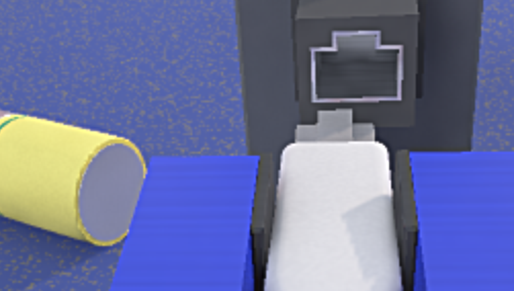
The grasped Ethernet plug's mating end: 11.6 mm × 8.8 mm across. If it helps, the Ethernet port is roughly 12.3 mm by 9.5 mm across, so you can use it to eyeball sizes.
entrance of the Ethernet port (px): x=356, y=74
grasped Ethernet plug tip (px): x=335, y=144
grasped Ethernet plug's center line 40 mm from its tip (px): x=333, y=279
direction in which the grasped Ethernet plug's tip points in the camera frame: [0.08, -0.58, 0.81]
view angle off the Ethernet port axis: 20.8°
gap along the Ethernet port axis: 2.8 mm
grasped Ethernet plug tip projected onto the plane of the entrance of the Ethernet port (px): x=335, y=136
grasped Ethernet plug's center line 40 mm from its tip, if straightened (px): x=323, y=290
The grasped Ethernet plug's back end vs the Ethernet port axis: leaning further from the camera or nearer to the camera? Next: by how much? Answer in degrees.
nearer, 2.3°
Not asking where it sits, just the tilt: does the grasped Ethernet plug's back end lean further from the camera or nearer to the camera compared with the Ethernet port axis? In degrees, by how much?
nearer, 2.3°
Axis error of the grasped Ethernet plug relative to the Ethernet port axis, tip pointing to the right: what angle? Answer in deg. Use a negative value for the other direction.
-1.6
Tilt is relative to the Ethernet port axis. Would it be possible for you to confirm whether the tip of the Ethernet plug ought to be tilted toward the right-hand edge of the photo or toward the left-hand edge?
It ought to be tilted toward the right-hand edge.
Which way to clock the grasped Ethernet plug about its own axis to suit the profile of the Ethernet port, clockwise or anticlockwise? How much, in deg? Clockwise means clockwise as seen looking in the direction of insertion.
anticlockwise, 1.1°
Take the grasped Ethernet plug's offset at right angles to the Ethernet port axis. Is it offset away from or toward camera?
Away
